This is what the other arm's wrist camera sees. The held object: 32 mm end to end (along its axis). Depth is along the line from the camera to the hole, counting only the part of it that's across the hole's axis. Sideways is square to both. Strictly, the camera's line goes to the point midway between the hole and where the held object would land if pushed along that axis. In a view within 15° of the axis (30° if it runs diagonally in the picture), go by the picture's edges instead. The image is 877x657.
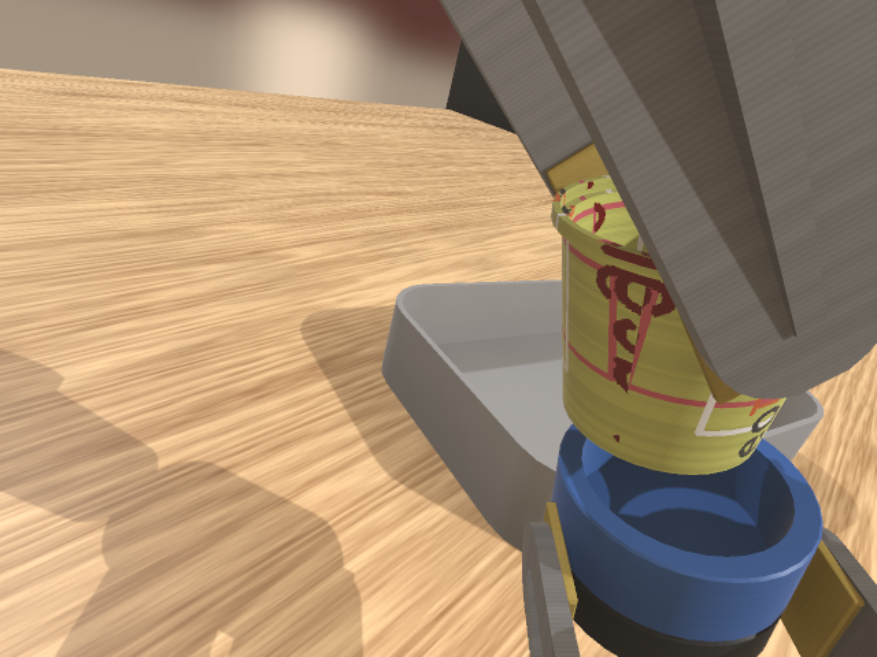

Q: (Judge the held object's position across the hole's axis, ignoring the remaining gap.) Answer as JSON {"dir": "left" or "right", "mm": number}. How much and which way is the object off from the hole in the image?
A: {"dir": "left", "mm": 6}
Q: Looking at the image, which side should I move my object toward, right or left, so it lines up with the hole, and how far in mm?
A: Right, 6 mm
